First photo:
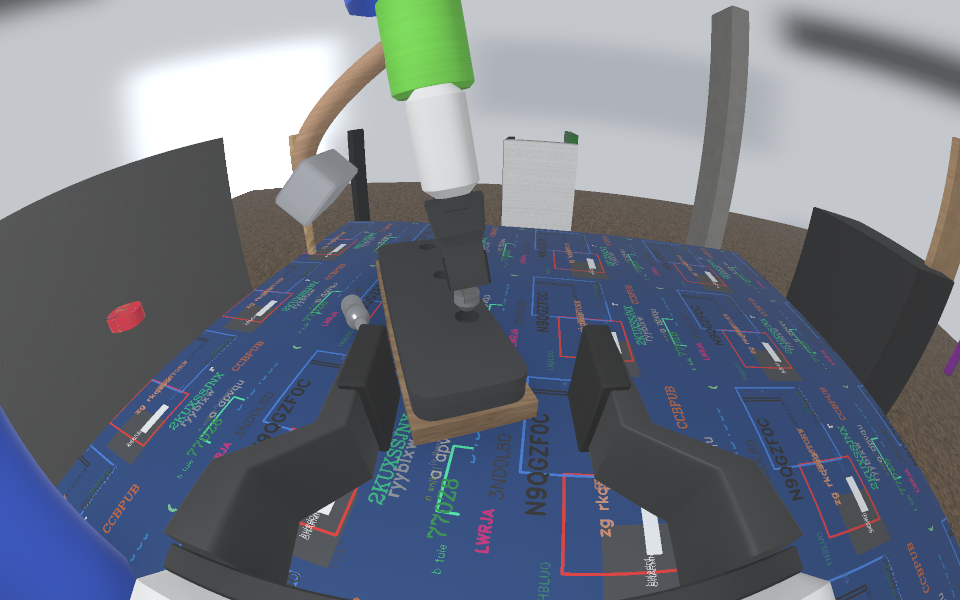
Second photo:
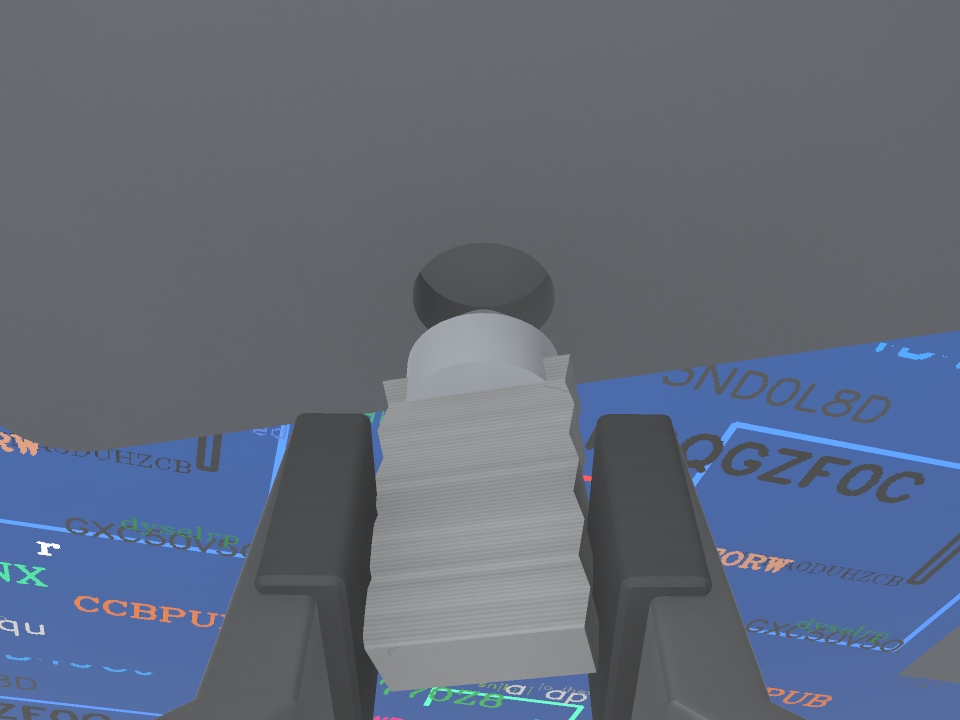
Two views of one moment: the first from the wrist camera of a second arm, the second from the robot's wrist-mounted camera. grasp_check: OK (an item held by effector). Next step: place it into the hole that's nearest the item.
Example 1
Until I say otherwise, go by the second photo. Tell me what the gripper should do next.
It's lined up and straight, so guide it straight in.

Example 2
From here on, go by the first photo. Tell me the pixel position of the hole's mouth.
(466, 316)

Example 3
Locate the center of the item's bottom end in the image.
(466, 308)

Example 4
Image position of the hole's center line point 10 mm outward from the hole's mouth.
(466, 302)

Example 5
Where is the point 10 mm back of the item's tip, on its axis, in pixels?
(466, 295)

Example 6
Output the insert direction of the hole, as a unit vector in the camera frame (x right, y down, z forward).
[-0.01, 0.87, 0.50]

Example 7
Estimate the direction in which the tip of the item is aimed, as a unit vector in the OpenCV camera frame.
[-0.01, 0.87, 0.50]

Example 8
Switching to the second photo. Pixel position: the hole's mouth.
(483, 298)

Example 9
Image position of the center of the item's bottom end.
(483, 331)

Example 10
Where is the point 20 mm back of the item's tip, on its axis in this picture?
(483, 475)

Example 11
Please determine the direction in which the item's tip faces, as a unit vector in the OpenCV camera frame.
[0.00, -0.71, 0.70]

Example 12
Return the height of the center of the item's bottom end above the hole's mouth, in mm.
5.5

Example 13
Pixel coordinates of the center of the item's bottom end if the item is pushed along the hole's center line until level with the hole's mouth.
(483, 298)

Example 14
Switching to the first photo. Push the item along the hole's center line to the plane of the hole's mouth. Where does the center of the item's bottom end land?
(466, 316)

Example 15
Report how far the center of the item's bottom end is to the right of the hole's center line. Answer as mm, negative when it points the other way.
0.0
